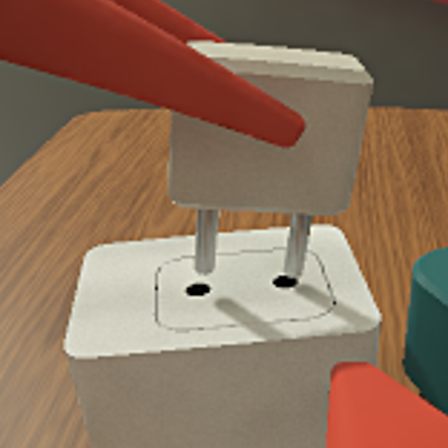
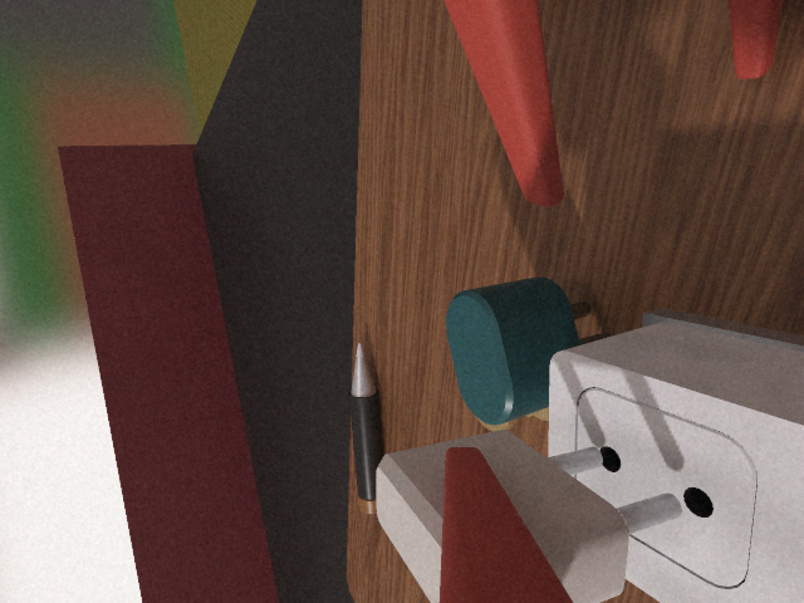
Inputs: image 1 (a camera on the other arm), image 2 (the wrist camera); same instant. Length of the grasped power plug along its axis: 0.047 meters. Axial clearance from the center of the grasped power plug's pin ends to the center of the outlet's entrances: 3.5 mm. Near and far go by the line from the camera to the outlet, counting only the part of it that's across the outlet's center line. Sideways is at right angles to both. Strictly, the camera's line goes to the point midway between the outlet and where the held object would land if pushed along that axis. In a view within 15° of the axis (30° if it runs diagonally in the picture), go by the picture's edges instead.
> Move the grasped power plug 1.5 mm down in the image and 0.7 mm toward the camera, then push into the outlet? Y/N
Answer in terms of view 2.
No. Tilt the grasped power plug's tail end 8° down in the image and 4° toward the camera, pivoting on its tip. Then make that move, and push it straight in.
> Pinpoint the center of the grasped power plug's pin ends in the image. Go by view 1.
[248, 272]
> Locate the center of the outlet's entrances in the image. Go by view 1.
[241, 285]
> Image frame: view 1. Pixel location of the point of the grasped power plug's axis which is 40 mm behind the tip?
[270, 91]
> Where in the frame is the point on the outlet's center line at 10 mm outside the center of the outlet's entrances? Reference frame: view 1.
[239, 244]
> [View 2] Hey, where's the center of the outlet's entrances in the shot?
[650, 479]
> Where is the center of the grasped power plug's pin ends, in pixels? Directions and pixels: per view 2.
[632, 478]
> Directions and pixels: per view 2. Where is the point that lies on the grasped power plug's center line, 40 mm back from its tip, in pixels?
[451, 530]
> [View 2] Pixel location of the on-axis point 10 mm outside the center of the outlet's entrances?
[617, 496]
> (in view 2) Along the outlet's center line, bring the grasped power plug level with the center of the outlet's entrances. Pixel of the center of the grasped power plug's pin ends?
[643, 473]
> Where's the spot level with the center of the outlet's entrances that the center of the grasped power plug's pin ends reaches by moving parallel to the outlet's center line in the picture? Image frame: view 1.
[249, 286]
